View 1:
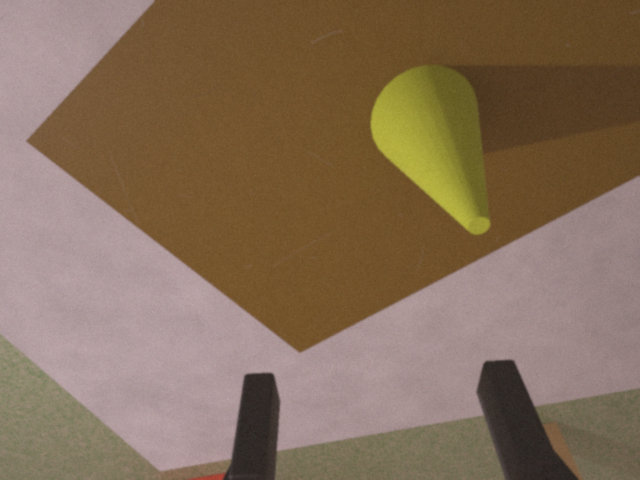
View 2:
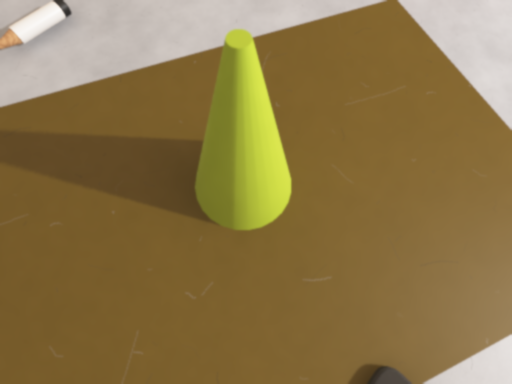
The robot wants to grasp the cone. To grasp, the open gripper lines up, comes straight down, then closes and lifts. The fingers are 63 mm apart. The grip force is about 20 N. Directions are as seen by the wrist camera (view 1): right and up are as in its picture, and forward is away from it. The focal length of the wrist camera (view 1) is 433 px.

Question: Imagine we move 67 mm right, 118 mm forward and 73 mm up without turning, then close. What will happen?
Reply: It's held firmly, and lifts cleanly.
